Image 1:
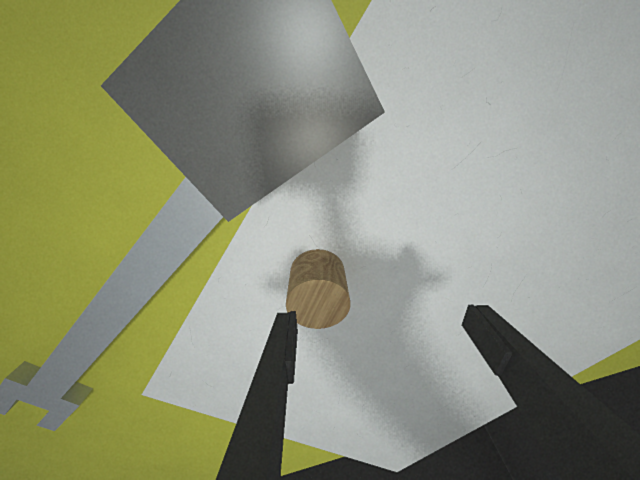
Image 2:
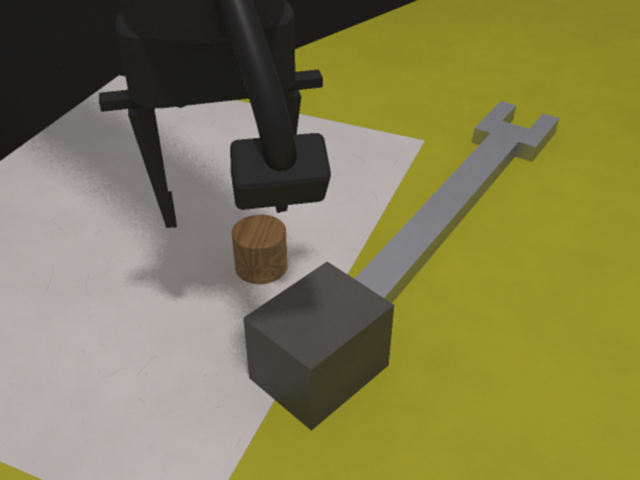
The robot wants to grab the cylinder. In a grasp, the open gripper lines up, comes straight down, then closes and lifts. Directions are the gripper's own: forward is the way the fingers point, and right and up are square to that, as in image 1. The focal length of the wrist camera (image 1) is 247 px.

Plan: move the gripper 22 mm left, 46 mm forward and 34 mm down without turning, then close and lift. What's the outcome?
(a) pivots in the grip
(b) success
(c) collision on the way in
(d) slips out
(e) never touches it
b

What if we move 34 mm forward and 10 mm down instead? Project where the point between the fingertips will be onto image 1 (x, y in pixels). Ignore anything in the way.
(361, 278)

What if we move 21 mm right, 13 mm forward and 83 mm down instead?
(399, 411)

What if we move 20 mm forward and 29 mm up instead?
(374, 213)

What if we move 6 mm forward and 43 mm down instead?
(368, 378)

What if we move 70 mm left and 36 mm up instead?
(130, 228)

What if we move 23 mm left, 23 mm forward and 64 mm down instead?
(318, 374)

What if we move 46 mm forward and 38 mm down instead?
(355, 304)

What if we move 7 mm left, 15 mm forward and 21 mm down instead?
(350, 326)
